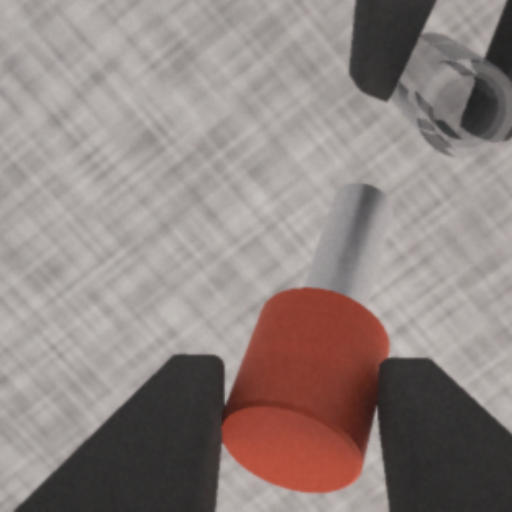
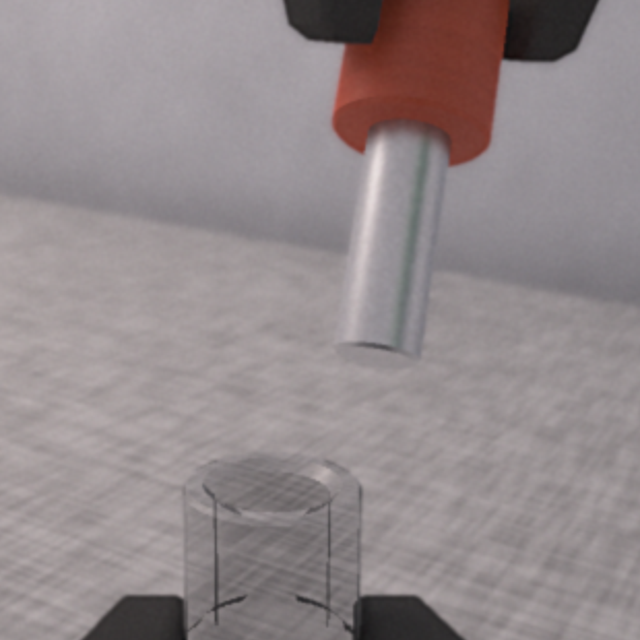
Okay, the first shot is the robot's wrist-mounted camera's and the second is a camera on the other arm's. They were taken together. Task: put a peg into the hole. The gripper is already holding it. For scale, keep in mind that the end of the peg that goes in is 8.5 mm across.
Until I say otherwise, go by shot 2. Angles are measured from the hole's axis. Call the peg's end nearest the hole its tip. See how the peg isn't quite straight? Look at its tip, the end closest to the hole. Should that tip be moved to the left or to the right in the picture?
Right
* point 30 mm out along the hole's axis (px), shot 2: [274, 116]
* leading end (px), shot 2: [376, 358]
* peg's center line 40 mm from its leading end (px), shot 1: [288, 449]
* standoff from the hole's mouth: 5.6 mm
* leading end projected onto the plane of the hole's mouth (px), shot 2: [374, 413]
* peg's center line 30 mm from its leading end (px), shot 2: [418, 78]
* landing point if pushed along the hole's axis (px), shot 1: [356, 190]
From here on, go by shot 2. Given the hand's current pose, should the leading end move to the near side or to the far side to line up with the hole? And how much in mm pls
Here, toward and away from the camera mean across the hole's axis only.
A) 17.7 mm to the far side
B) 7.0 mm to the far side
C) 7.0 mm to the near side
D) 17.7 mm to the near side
D
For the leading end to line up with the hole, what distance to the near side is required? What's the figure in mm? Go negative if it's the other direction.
17.7
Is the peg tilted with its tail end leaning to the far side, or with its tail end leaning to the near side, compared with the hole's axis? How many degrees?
far side, 30°
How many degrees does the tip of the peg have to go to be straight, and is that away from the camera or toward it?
30°, away from the camera
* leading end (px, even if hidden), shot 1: [363, 203]
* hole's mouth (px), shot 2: [272, 483]
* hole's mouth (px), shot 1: [467, 109]
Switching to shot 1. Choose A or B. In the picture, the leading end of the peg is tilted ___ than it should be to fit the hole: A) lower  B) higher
B
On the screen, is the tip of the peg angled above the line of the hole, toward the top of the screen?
Yes
